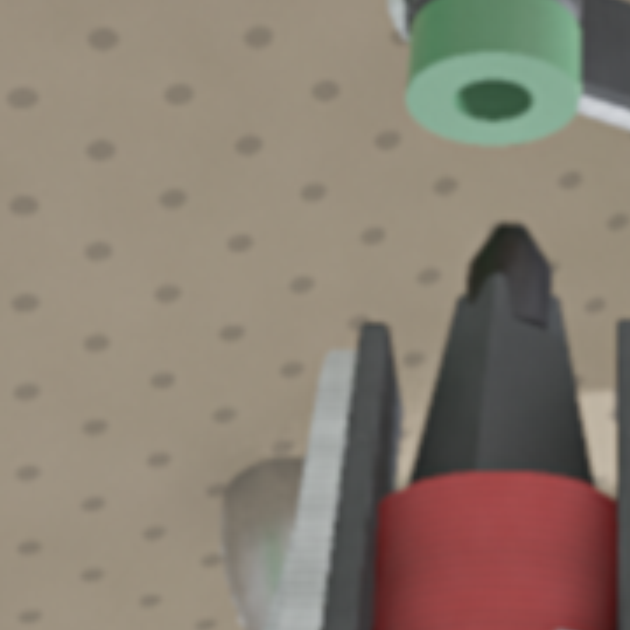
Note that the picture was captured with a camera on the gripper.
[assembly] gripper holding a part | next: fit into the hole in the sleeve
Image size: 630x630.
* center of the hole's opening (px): x=493, y=100
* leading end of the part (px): x=511, y=230
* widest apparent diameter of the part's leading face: 36 px
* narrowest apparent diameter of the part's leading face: 18 px
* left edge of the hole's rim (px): x=452, y=100
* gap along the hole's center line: 12 mm
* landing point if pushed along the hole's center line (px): x=513, y=92

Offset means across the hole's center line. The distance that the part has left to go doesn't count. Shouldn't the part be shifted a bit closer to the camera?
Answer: No

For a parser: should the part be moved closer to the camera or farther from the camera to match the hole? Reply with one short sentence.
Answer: It should be moved farther from the camera.

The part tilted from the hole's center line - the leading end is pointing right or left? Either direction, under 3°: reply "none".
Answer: none

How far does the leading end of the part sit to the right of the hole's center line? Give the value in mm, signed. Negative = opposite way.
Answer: 2

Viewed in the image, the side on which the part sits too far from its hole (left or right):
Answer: Right
